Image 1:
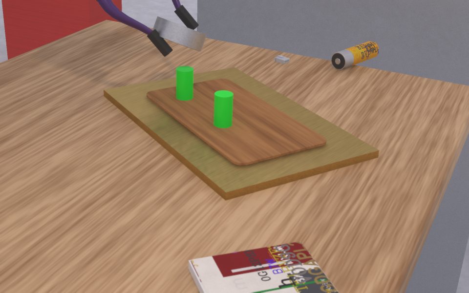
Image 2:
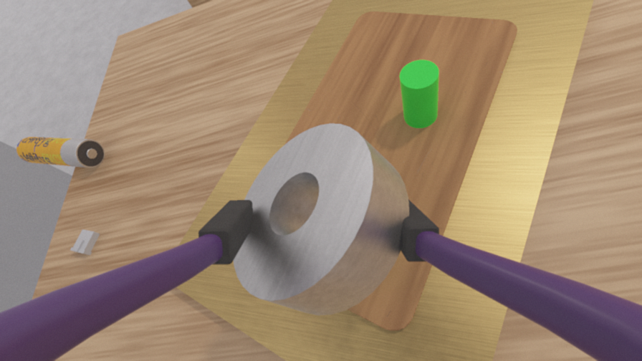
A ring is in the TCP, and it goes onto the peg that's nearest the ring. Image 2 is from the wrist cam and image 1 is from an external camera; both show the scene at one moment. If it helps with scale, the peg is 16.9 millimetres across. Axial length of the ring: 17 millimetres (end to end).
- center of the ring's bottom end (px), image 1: (176, 42)
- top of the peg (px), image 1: (184, 68)
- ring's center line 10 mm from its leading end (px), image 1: (179, 32)
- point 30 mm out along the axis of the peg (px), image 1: (185, 39)
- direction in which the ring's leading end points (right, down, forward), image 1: [-0.35, 0.93, 0.14]
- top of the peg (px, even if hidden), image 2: (351, 217)
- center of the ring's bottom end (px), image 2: (332, 226)
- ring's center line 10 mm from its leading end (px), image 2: (310, 213)
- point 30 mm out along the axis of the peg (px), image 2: (331, 184)
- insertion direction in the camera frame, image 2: [0.29, 0.44, 0.85]
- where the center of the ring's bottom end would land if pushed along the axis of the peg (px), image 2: (349, 247)
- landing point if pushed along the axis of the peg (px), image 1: (176, 66)
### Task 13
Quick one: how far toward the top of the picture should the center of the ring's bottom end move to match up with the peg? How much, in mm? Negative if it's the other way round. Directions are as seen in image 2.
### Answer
11.3
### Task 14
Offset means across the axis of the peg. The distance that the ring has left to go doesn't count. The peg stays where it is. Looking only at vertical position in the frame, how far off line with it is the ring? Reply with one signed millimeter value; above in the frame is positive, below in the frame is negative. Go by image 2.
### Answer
-11.3 mm
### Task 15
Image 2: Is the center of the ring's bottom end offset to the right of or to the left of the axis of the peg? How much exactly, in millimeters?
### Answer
left, 1.3 mm
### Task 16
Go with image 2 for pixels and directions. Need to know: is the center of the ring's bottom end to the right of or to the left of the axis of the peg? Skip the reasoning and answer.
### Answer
left
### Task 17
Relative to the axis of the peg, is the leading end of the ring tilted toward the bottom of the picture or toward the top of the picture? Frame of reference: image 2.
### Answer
down
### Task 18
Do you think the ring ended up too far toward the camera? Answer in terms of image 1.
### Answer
No
